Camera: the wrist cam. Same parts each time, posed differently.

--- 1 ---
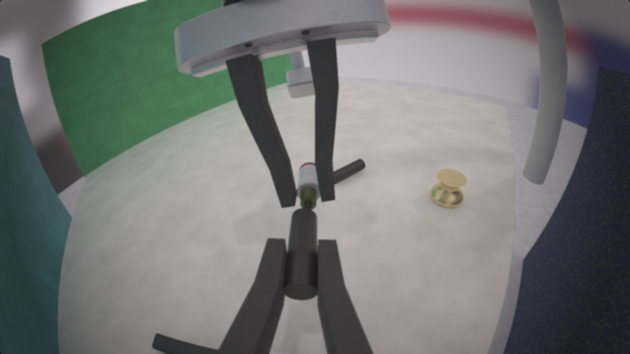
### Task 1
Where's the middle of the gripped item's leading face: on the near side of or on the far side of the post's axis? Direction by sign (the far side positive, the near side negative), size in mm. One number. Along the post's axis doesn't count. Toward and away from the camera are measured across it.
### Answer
0
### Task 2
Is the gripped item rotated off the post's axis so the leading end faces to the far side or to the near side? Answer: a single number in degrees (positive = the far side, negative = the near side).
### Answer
0

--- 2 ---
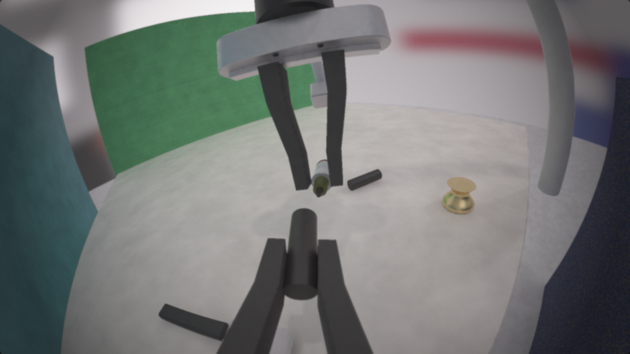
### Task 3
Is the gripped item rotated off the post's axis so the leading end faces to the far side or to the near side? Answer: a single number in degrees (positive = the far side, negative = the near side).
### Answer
-5

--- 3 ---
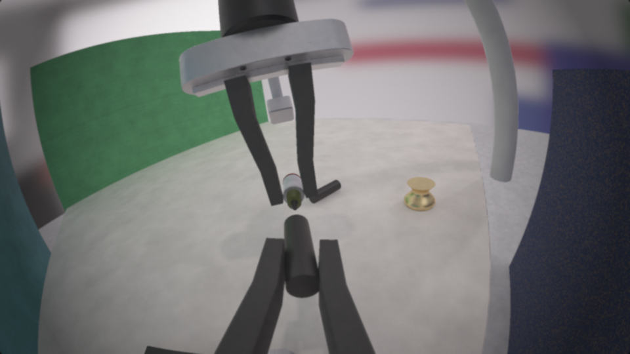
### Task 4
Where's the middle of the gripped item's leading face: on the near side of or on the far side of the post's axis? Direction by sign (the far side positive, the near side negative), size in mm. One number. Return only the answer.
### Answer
0
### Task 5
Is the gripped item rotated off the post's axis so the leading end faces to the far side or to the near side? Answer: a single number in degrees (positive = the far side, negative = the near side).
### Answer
0

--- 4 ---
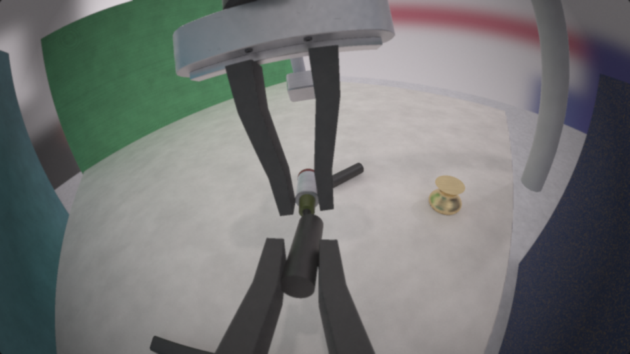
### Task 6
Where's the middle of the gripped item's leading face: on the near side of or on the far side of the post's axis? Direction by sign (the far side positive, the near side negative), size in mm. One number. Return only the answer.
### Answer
0
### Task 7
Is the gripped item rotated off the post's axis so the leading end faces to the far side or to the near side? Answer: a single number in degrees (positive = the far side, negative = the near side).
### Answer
10

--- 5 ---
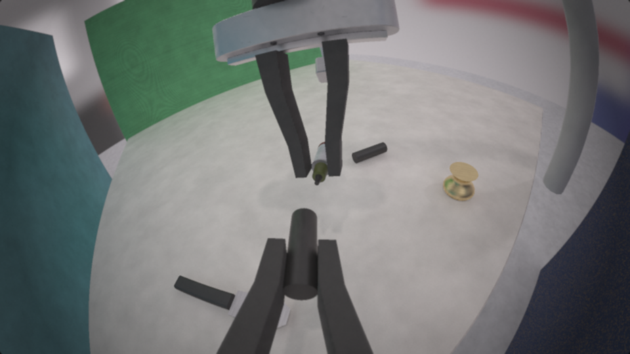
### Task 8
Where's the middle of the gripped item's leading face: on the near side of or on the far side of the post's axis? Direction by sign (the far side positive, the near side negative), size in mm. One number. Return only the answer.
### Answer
-5
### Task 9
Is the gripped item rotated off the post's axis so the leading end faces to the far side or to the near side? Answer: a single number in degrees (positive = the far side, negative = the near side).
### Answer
9

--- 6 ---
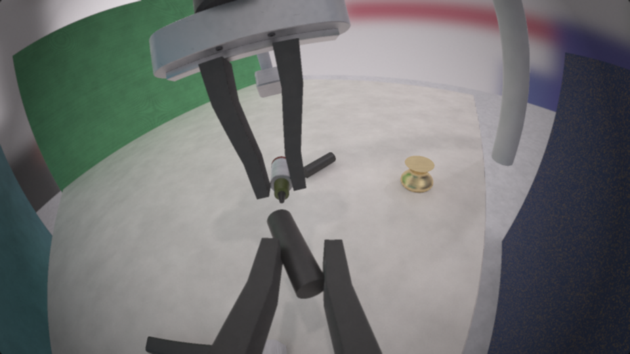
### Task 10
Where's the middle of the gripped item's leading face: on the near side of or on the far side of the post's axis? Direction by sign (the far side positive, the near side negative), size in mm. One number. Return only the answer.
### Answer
0

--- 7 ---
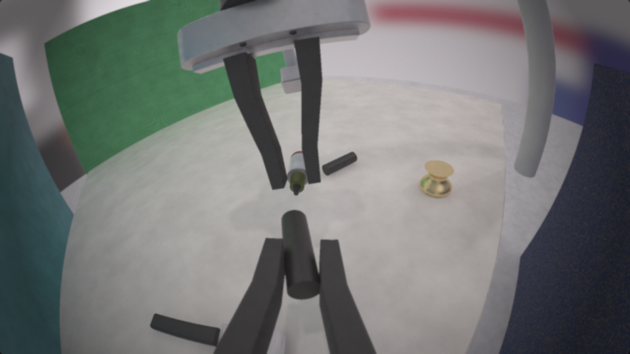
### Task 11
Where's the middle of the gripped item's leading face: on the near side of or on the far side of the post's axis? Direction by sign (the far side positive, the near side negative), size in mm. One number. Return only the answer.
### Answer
3
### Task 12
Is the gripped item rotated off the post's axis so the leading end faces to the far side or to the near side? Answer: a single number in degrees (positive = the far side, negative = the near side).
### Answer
5

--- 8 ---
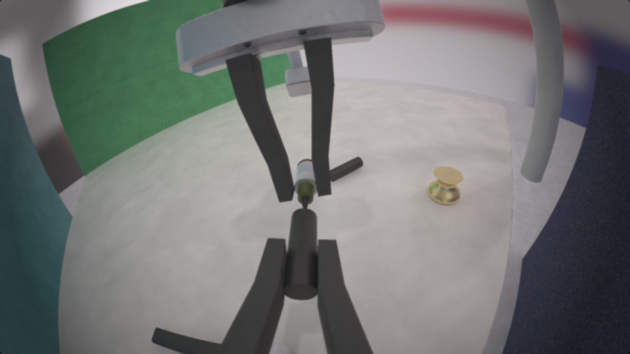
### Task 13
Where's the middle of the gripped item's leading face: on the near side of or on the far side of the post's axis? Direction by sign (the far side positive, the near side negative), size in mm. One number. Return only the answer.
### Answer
0
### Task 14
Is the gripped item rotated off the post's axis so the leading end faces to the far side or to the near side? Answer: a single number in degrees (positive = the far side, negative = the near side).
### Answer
0
